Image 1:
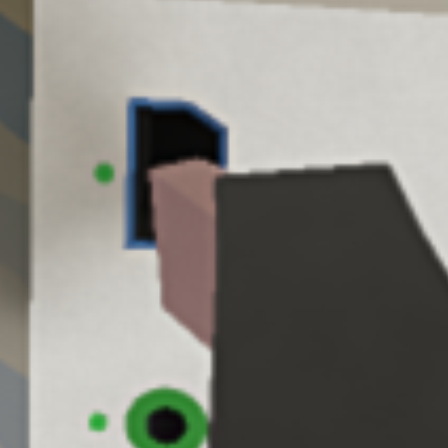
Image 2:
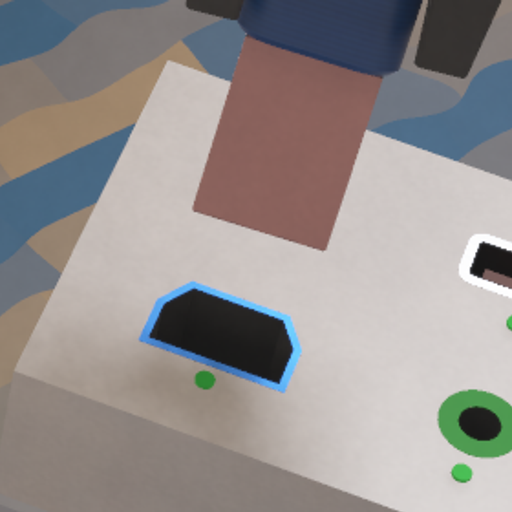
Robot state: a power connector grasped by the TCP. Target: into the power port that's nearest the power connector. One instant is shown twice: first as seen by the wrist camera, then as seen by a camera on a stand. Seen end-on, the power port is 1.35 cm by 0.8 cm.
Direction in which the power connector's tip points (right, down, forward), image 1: [-0.47, -0.34, 0.82]
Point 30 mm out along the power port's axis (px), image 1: (148, 294)
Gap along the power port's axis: 14 mm
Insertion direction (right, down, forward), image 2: [-0.13, 0.59, 0.80]
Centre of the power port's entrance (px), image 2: (226, 332)
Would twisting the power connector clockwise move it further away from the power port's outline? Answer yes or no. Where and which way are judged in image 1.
No
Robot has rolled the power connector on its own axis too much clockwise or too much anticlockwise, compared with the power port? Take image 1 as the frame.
anticlockwise
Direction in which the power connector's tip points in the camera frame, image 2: [-0.27, 0.87, 0.42]
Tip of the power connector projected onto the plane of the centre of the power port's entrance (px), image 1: (203, 180)
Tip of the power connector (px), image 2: (260, 219)
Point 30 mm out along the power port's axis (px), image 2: (282, 118)
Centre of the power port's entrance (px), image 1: (176, 176)
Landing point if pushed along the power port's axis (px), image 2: (235, 314)
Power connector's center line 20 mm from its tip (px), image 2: (324, 21)
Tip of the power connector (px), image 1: (194, 229)
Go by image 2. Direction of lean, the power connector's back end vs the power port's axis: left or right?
Right
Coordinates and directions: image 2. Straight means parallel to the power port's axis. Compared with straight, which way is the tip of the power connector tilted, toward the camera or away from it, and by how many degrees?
Toward the camera, 28.2°
